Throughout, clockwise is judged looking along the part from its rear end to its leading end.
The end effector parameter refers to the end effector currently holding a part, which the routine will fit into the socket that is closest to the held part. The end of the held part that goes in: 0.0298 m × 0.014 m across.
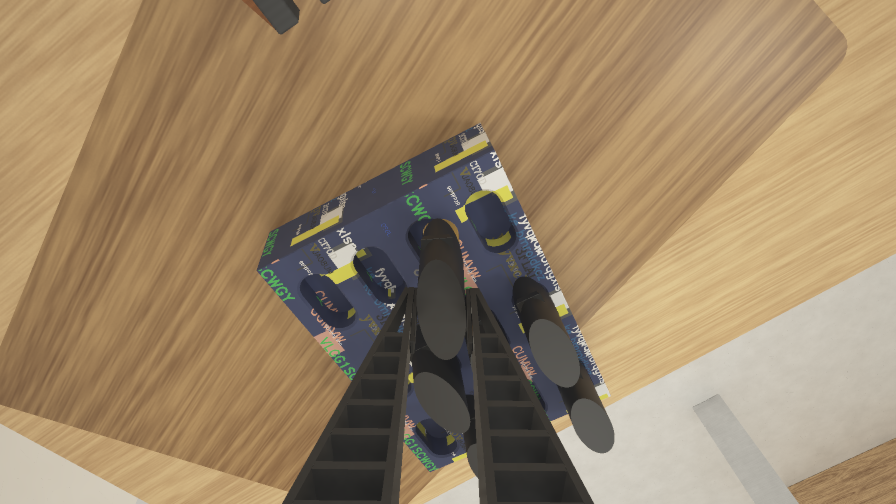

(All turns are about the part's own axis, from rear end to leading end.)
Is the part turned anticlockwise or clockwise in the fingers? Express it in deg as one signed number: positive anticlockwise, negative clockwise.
6
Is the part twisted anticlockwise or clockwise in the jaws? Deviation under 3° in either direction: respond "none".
Anticlockwise
